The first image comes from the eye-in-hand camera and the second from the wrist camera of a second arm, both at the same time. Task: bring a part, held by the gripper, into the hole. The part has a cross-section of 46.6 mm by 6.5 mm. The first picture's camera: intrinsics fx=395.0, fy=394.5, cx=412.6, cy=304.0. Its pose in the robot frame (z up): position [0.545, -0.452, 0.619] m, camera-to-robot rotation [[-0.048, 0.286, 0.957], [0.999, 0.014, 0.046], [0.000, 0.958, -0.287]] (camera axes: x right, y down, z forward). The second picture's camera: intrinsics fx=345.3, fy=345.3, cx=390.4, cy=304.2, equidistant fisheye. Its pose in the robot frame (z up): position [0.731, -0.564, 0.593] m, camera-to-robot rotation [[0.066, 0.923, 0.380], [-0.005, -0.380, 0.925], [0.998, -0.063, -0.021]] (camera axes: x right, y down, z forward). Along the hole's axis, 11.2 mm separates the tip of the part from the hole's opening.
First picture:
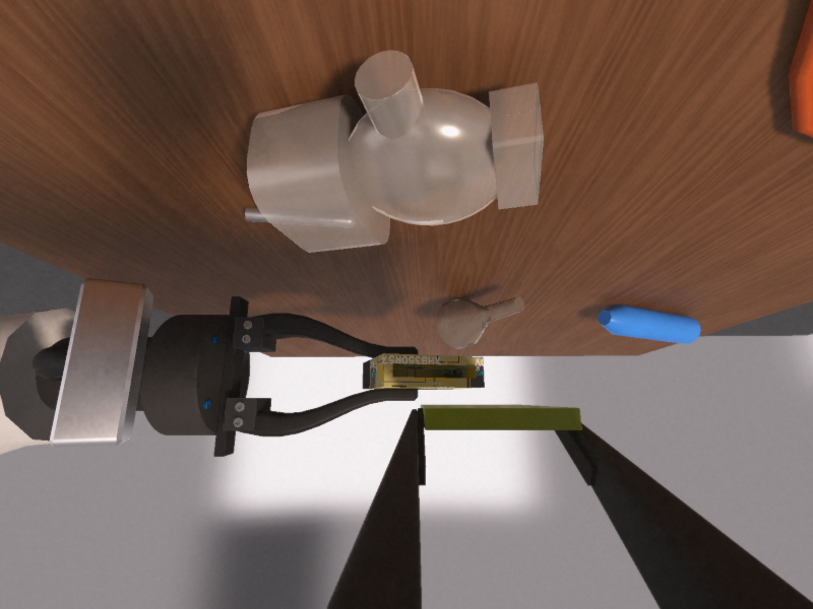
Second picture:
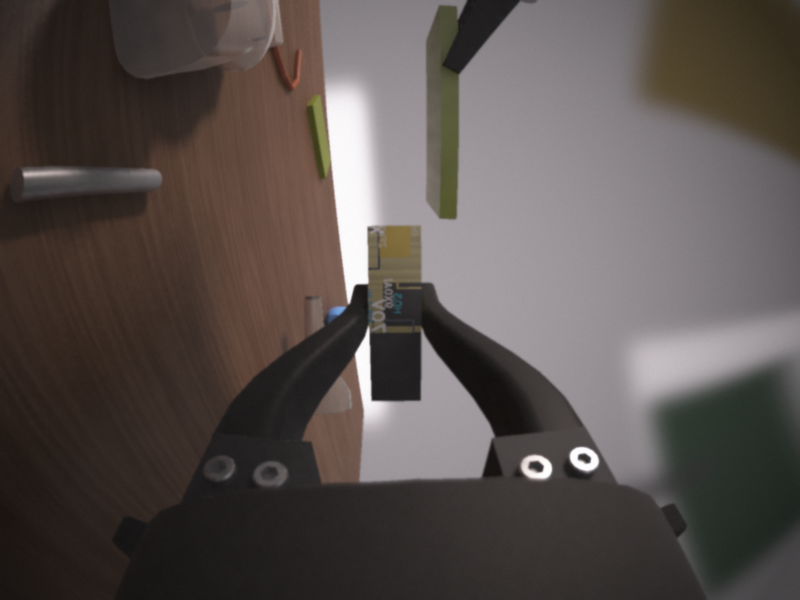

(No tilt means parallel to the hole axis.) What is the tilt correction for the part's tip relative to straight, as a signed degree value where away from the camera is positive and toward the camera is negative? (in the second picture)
-18°
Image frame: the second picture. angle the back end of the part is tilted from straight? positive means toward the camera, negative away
+18°
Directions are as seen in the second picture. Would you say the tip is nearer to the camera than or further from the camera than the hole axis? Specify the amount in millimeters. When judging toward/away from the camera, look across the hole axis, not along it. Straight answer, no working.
13.7 mm further
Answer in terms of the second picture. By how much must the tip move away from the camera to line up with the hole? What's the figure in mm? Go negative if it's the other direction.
-13.7
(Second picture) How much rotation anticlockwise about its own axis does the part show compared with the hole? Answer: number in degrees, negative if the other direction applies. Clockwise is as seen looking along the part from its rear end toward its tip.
0
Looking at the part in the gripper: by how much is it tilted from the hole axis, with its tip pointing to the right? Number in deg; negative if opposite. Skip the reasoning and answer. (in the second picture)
-1
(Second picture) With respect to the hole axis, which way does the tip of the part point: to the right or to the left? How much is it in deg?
1° left
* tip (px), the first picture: (466, 410)
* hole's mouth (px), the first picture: (435, 371)
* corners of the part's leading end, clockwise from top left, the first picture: (420, 404), (513, 404), (513, 417), (420, 417)
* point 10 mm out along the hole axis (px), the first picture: (442, 369)
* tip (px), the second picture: (439, 209)
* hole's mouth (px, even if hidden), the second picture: (393, 232)
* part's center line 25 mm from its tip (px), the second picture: (440, 151)
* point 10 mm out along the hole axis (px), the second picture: (392, 207)
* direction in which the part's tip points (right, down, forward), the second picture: [0.01, 0.91, 0.42]
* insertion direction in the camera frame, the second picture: [0.01, 0.99, 0.13]
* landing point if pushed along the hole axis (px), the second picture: (439, 234)
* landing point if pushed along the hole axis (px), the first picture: (457, 410)
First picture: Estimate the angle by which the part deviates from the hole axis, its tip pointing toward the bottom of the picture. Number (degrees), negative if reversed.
+1
